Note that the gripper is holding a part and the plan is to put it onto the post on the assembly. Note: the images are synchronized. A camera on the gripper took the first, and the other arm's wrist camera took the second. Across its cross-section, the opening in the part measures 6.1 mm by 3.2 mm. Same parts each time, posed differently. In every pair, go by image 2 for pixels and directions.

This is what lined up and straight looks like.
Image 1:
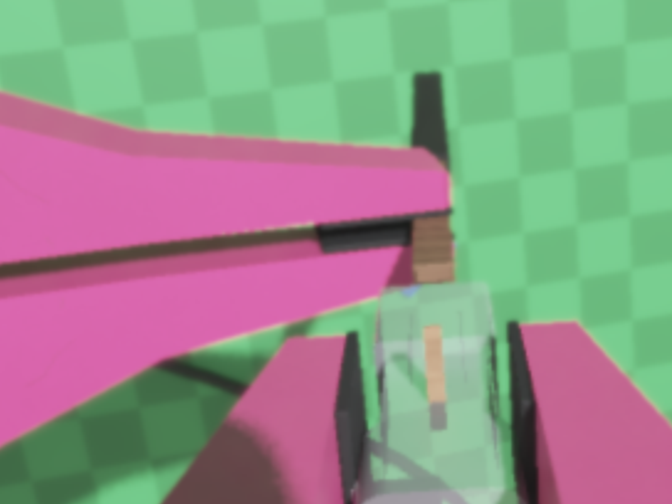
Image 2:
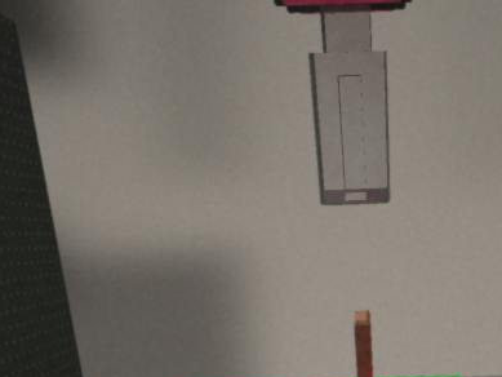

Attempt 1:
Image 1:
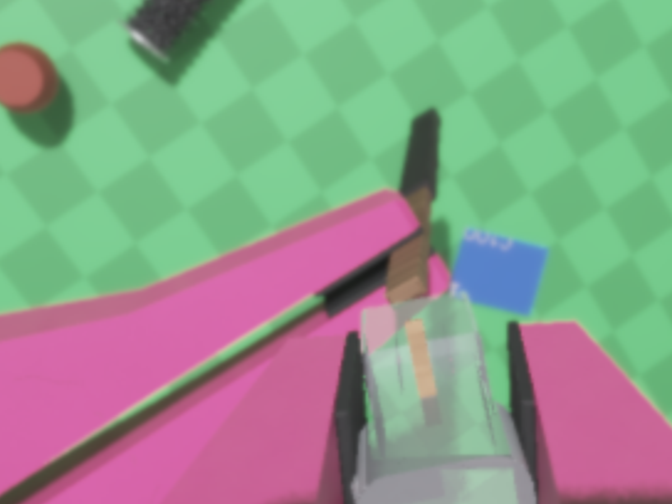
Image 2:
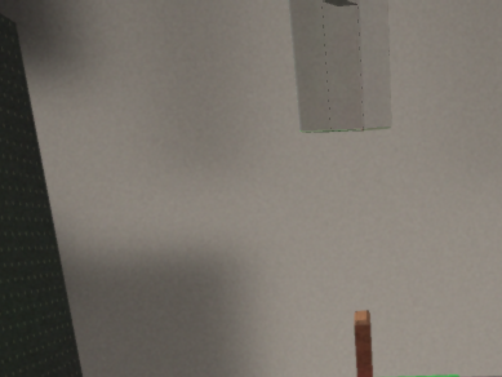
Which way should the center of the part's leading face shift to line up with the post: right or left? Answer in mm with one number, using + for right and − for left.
0.7

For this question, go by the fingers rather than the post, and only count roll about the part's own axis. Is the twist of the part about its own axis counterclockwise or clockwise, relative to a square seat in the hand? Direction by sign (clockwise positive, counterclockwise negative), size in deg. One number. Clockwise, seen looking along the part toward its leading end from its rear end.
-7

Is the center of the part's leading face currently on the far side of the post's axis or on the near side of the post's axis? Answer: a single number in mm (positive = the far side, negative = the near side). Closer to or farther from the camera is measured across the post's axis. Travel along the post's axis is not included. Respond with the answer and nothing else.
3.9

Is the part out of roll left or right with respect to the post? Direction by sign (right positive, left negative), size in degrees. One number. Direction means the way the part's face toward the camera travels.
-20

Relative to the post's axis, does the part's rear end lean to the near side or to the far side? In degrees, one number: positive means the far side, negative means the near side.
4
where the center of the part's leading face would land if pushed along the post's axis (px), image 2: x=357, y=307

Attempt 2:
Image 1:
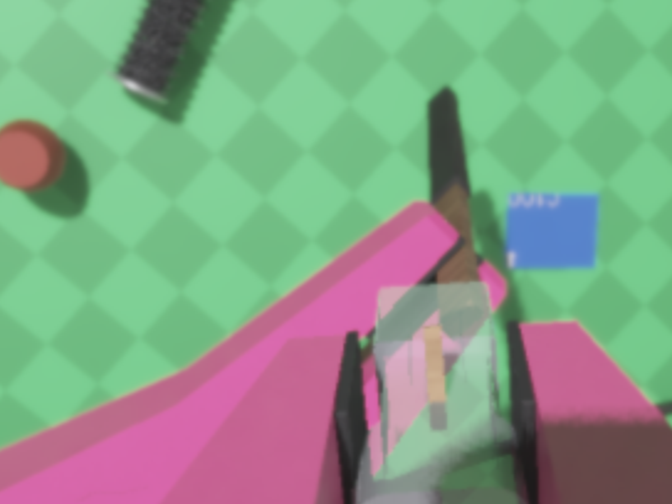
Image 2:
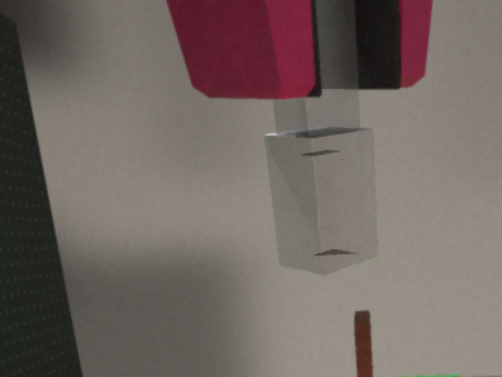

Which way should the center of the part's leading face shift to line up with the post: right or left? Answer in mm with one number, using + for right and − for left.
4.8

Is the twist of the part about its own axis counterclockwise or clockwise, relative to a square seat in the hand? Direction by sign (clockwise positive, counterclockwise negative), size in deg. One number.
0

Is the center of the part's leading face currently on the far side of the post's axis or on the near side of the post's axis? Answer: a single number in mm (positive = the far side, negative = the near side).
0.0

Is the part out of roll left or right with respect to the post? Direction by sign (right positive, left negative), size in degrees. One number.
-41

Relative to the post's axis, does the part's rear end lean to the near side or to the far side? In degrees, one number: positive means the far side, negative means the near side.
0
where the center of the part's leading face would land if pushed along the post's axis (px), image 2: x=333, y=316

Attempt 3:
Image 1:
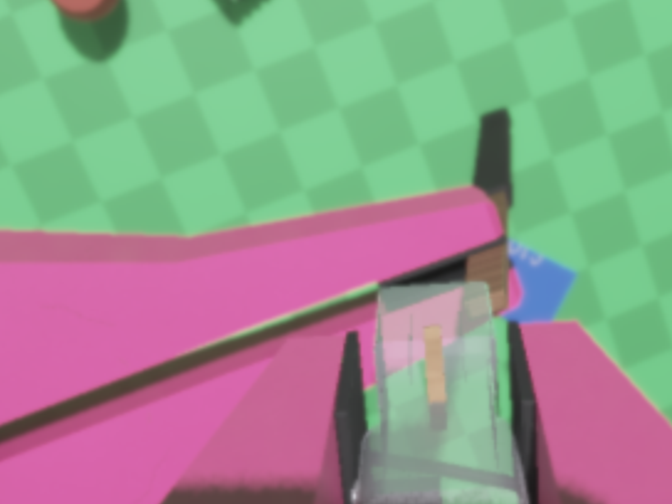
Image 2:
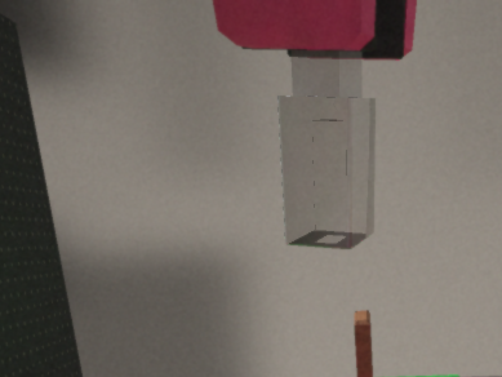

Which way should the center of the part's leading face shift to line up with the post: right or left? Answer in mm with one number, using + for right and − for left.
4.1

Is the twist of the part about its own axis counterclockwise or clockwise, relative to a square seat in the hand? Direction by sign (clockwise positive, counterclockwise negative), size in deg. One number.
0

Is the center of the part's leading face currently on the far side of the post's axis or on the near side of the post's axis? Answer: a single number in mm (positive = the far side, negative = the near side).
-4.8

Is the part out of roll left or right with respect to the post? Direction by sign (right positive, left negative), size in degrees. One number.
-15

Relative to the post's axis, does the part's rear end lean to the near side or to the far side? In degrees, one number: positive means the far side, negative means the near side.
3
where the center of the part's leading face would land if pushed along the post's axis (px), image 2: x=337, y=326
